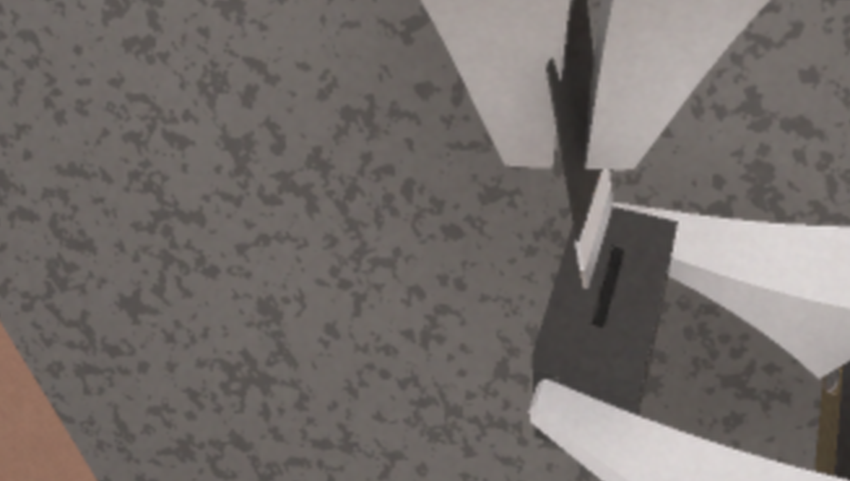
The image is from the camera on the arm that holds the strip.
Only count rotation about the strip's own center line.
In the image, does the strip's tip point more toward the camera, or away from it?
Away
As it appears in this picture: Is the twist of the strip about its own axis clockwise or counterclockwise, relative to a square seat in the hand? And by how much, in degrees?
16 degrees clockwise
